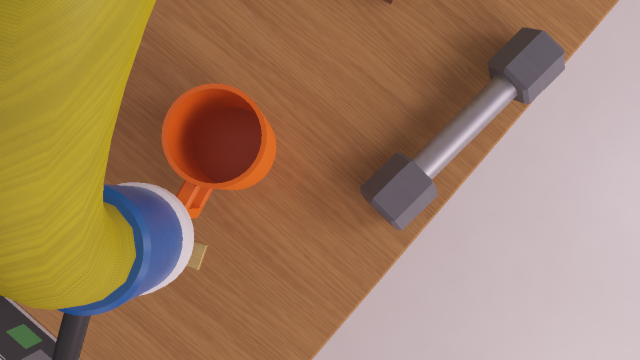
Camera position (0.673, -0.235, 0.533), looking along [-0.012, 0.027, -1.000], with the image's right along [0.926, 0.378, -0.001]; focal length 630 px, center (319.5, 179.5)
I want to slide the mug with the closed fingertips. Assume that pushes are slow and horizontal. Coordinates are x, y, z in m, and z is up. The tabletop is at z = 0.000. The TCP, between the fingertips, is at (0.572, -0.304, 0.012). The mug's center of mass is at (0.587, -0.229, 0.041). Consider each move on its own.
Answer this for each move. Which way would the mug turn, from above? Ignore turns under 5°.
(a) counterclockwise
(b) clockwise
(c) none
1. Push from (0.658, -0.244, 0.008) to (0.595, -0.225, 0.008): a
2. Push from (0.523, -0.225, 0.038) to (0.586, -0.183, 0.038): b
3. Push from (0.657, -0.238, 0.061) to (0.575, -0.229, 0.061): c
